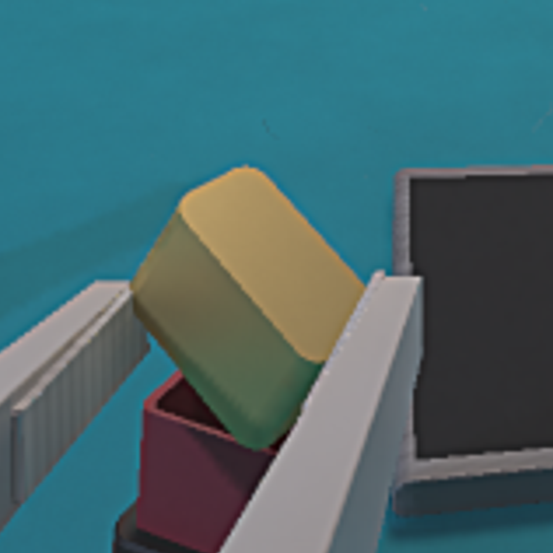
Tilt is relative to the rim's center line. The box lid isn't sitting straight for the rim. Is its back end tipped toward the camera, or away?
Toward
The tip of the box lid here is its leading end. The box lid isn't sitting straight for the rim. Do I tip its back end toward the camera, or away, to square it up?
Away
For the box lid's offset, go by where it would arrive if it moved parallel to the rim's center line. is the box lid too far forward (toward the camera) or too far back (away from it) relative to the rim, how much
too far forward, 2.6 mm
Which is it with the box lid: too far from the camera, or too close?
Too close to the camera, 2.6 mm.
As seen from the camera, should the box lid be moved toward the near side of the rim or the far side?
far
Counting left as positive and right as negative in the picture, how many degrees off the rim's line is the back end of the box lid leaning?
-22°
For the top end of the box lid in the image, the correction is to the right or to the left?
left
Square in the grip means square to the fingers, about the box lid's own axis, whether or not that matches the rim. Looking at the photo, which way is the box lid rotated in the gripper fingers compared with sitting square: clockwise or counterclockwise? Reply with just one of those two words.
clockwise
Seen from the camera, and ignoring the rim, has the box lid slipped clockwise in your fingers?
Yes
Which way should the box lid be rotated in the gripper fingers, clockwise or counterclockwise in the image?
Counterclockwise
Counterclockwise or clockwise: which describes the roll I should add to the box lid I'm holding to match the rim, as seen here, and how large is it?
Counterclockwise, 8°.
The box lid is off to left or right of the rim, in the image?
Left
